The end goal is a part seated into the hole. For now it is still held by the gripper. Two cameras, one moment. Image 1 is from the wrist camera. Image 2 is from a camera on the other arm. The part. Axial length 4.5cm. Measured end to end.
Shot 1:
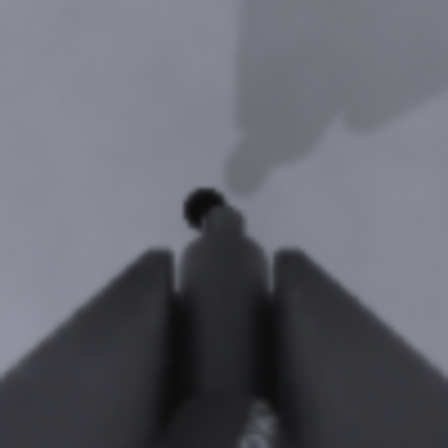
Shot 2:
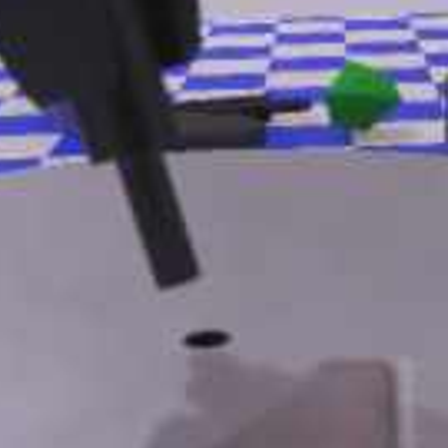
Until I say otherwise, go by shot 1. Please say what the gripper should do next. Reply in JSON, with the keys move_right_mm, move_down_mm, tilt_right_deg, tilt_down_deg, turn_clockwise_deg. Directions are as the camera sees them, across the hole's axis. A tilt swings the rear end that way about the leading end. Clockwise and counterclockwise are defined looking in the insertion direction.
{"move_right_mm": -2.0, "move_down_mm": -1.0, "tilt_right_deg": -1, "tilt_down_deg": -16, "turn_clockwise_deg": 0}
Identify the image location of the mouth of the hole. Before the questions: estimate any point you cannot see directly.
[205, 210]
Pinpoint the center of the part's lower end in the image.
[224, 225]
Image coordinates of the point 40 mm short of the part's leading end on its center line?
[224, 409]
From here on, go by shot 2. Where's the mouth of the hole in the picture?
[206, 339]
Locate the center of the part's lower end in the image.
[179, 282]
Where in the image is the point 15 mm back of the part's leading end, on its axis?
[128, 124]
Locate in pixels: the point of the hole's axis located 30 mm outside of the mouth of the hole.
[181, 17]
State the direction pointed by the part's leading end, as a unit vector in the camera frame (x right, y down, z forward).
[0.28, 0.94, 0.21]
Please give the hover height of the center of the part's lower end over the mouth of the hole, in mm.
6.2 mm
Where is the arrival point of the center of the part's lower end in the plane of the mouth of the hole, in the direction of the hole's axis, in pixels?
[184, 344]
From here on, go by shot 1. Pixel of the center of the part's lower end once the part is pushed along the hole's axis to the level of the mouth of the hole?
[225, 220]
